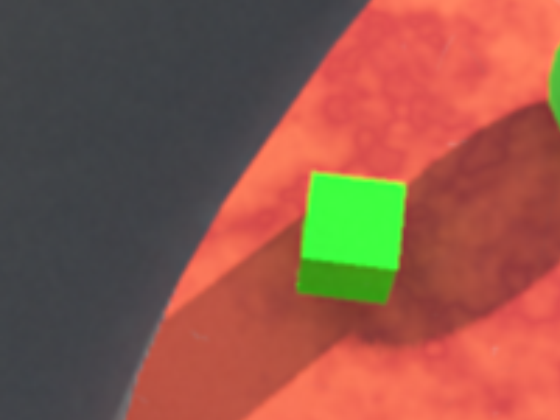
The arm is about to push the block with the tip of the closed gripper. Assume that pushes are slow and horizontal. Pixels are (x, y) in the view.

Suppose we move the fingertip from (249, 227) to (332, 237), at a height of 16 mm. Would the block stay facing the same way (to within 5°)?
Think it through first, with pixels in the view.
In the view, it goes mostly right.
The center of mass is at (349, 239).
The push's line passes through the center of mass.
Pushing right, through the center of mass, slides it with almost no turn.
Answer: Yes
